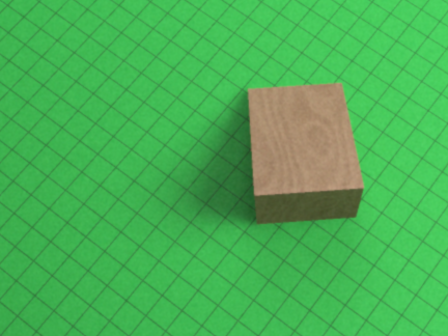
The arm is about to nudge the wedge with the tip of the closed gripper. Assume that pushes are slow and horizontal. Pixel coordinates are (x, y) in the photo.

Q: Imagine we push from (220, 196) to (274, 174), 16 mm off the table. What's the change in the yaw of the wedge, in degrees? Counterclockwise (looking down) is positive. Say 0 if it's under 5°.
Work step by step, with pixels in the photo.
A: In the photo, it goes mostly right.
The center of mass is at (303, 161).
The push's line passes through the center of mass.
Pushing right, through the center of mass, slides it with almost no turn.
Answer: 0
